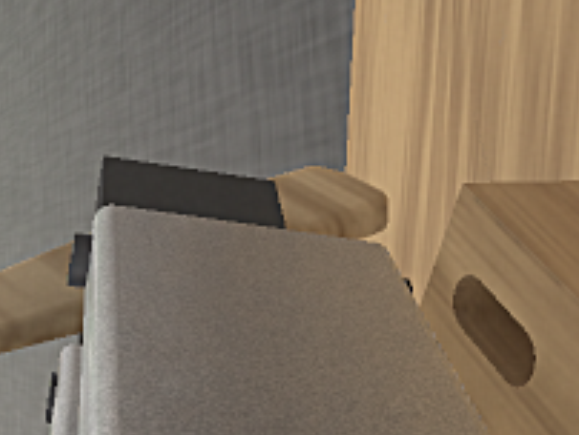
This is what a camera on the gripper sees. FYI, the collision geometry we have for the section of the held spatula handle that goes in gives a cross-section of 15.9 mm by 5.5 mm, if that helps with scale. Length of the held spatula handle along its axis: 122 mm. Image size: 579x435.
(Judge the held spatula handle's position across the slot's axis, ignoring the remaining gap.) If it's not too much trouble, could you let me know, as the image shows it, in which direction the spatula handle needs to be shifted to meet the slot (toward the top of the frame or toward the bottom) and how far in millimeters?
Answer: Toward the bottom of the frame, 19 mm
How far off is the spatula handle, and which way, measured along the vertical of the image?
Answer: 19 mm toward the top
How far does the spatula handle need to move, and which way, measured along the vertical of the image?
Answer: 19 mm toward the bottom
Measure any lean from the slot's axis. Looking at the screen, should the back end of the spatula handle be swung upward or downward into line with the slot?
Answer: upward
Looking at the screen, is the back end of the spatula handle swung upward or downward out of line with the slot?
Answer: downward
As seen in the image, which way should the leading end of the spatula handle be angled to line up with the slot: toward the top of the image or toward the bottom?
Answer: bottom
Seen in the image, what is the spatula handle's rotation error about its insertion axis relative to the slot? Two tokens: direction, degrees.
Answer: anticlockwise 6
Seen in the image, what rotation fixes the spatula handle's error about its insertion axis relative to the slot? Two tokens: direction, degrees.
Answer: clockwise 6
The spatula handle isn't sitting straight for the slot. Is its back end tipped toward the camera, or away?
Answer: Toward
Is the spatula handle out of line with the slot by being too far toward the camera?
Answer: No
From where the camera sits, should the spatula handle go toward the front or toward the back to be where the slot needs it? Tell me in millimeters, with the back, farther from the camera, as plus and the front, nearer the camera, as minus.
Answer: -22 mm
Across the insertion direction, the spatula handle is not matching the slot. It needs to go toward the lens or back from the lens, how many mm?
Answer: Toward the lens, 22 mm.
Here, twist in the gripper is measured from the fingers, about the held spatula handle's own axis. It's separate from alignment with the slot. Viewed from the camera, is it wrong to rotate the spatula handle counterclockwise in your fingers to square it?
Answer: Yes
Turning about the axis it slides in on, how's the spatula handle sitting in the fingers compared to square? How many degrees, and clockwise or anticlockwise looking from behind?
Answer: 6 degrees anticlockwise
